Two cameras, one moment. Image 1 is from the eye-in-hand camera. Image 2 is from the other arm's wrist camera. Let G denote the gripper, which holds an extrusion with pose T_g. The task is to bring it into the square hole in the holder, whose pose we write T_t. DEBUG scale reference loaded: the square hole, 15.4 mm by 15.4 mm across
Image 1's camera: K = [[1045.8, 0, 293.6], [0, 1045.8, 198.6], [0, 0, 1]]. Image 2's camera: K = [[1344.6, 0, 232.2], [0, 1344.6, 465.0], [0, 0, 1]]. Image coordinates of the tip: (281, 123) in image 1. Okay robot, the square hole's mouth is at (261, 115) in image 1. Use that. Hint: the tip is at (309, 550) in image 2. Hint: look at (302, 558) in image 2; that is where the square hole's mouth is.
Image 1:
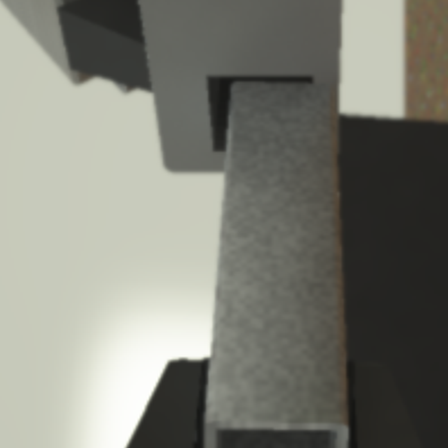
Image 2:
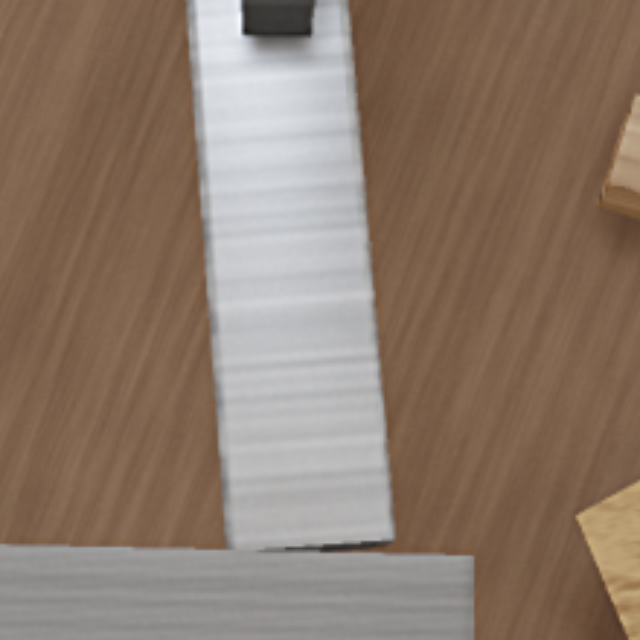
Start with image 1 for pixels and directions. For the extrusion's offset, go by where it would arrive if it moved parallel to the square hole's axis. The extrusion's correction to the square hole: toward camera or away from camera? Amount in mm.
Toward camera, 0.6 mm.
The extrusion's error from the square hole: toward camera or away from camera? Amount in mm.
Away from camera, 0.6 mm.
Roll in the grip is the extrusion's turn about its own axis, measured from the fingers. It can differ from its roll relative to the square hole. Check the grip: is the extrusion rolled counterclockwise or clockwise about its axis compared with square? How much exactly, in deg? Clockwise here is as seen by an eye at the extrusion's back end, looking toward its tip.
0°
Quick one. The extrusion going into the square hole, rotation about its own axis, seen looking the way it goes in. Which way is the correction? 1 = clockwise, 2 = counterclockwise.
2
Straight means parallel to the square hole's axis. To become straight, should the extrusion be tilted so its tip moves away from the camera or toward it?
It should be tilted so its tip moves toward the camera.
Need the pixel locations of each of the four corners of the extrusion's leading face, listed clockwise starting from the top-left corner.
(231, 81), (334, 83), (329, 162), (232, 160)
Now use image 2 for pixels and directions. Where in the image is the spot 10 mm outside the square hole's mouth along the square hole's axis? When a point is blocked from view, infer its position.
(304, 448)
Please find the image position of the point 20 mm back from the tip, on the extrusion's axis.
(292, 338)
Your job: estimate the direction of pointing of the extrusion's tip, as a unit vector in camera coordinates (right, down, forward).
[0.07, 0.99, -0.12]
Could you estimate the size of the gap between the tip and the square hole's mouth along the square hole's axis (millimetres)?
0.9
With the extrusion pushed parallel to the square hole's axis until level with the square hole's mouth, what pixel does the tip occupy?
(308, 560)
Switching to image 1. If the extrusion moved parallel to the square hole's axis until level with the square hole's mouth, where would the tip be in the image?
(282, 118)
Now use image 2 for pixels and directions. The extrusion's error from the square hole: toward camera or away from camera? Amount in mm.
Away from camera, 3.1 mm.
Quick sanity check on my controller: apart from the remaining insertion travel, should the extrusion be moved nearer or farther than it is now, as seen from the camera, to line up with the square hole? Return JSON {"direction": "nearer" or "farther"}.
{"direction": "nearer"}
